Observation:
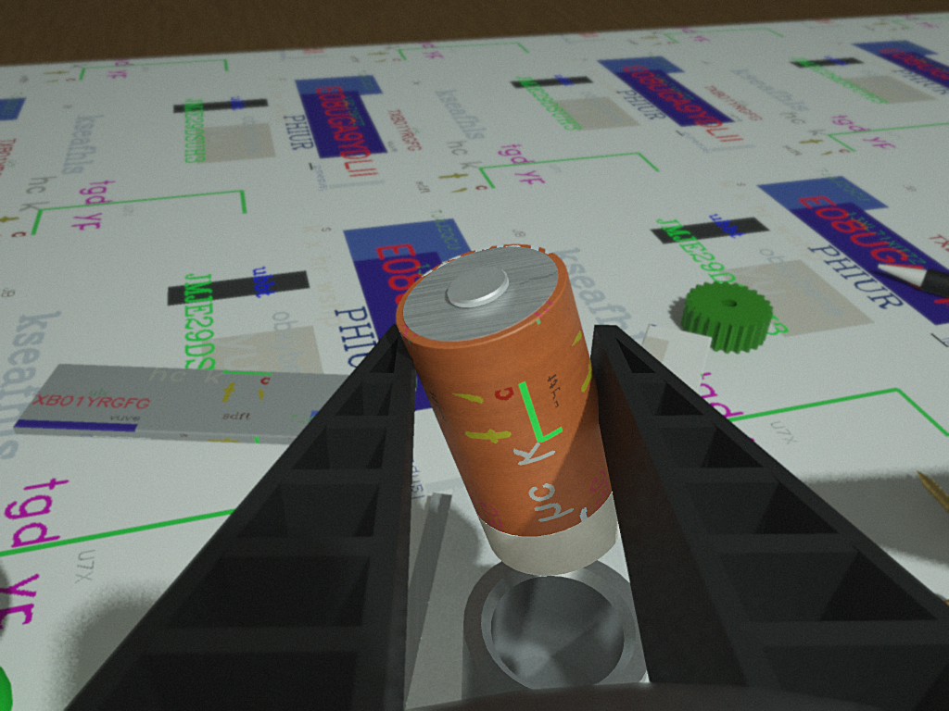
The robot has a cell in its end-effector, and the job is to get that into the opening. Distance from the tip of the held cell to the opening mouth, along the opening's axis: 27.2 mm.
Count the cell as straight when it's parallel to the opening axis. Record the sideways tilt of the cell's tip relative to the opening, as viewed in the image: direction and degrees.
Right, 17°
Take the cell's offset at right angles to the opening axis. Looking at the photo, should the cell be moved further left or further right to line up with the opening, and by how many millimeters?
Further right, 3.0 mm
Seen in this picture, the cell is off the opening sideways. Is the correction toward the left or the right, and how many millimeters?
Toward the right, 3.0 mm
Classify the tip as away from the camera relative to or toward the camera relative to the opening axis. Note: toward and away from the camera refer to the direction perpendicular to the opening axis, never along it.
away
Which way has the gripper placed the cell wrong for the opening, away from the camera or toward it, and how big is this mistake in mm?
Away from the camera, 2.7 mm.
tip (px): (556, 517)
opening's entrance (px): (558, 623)
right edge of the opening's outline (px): (625, 635)
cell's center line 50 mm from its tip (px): (479, 290)
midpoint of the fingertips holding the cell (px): (504, 347)
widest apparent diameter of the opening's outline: 135 px
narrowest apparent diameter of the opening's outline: 113 px
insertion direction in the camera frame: [-0.02, 0.80, 0.60]
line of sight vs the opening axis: 36°
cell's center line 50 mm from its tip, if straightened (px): (585, 279)
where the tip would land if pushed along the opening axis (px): (544, 609)
